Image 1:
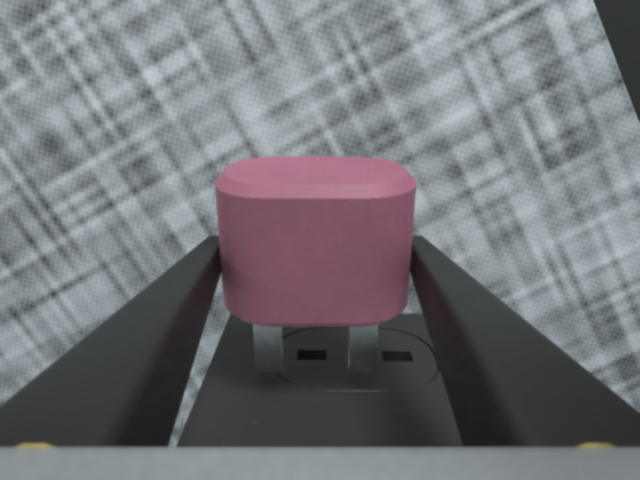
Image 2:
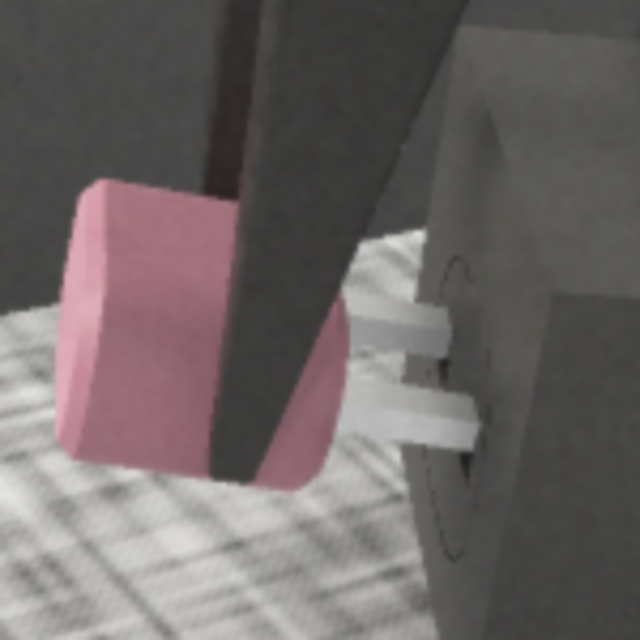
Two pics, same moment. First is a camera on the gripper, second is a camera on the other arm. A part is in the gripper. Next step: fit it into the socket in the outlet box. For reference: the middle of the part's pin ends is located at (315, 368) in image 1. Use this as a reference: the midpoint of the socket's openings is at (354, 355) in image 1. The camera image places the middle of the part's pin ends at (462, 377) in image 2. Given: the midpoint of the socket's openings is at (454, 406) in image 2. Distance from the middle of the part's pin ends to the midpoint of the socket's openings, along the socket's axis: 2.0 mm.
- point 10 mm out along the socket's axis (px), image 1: (355, 319)
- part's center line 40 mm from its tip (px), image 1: (315, 210)
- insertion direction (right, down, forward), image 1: [-0.01, 0.96, 0.27]
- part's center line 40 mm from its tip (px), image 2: (144, 325)
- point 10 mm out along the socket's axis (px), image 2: (379, 402)
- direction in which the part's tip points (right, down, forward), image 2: [0.96, 0.14, 0.24]
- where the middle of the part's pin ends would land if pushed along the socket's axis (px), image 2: (477, 378)
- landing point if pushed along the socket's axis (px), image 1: (315, 375)
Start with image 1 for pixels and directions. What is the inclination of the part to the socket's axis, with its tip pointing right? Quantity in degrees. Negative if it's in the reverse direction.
0
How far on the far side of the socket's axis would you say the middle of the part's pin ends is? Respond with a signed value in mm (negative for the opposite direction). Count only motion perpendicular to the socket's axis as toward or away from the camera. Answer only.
-11
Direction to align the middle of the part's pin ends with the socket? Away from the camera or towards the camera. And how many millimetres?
away, 11 mm
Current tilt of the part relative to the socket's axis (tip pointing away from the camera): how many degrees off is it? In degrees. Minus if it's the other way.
+7
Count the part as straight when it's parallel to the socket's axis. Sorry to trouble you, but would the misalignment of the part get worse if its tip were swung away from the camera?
Yes
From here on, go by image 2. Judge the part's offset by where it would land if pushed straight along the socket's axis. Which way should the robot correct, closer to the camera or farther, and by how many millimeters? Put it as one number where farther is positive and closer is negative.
+14 mm
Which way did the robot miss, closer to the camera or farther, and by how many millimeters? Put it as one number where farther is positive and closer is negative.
-14 mm
